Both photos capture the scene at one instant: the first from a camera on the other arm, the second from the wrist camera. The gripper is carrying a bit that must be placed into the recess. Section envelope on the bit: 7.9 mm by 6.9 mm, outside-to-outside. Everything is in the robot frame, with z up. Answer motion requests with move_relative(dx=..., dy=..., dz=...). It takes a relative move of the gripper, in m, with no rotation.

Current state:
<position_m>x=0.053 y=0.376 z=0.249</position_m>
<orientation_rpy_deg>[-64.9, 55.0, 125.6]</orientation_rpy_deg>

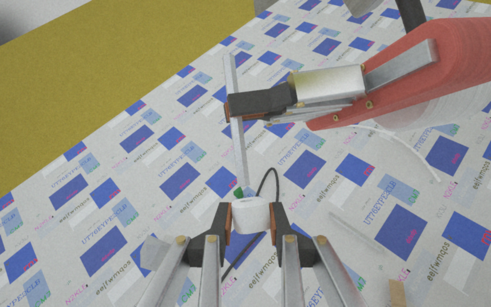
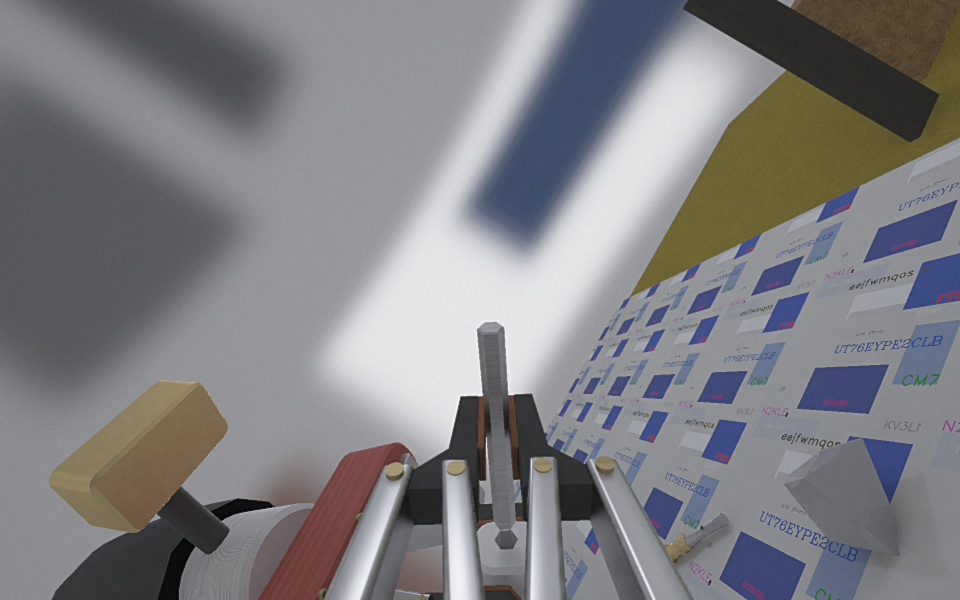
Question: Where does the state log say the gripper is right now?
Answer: x=0.053 y=0.376 z=0.249
